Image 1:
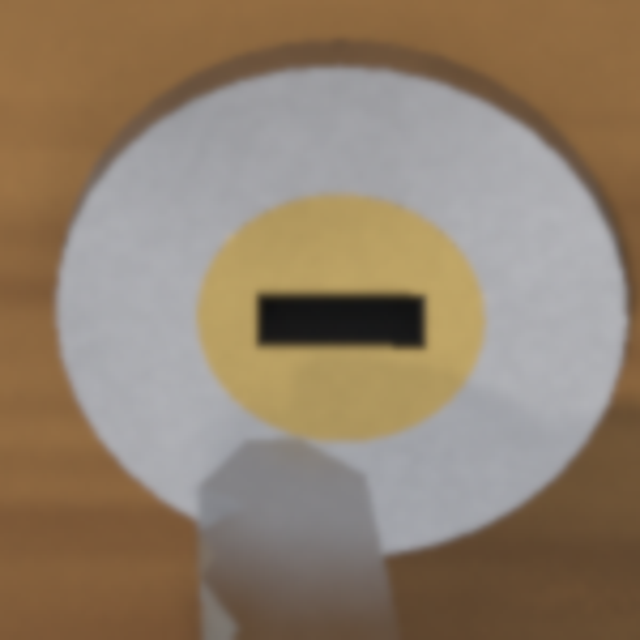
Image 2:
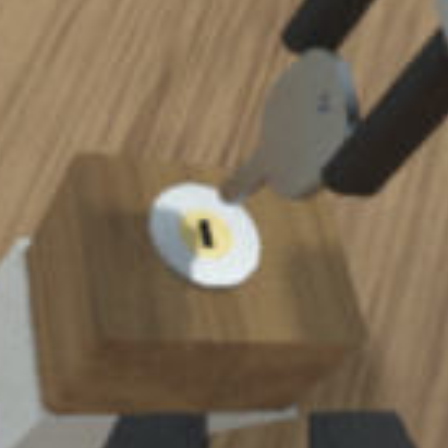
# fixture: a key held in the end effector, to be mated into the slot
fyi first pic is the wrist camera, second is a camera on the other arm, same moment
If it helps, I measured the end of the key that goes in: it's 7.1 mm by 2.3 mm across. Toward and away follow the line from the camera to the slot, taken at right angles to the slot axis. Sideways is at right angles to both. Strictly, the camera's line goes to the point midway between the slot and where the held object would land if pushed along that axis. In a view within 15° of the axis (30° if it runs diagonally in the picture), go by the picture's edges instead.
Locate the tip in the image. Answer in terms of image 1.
(272, 464)

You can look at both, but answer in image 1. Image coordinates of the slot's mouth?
(340, 319)

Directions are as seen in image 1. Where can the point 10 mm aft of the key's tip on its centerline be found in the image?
(295, 617)

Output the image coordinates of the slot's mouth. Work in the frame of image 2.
(205, 233)

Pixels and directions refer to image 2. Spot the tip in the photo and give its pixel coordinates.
(223, 197)

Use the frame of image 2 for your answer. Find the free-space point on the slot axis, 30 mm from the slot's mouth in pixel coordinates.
(266, 152)

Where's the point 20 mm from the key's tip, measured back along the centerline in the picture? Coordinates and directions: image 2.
(275, 153)

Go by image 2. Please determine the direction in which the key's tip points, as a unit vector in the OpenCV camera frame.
[-0.53, 0.41, 0.75]

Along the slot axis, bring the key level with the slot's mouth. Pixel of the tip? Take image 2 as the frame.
(204, 223)

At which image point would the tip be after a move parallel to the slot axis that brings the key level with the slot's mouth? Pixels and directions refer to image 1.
(280, 315)

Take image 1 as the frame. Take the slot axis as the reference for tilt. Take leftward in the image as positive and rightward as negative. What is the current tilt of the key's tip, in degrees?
7°

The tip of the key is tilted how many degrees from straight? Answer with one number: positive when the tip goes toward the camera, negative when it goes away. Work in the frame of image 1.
-6°

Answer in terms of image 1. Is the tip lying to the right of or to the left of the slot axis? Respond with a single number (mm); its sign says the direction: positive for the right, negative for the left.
-2.7

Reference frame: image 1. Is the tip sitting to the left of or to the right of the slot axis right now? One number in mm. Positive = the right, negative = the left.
-2.7

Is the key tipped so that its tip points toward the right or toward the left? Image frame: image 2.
Its tip points toward the left.

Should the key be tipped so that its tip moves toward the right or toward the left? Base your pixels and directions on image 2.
Its tip should move toward the right.
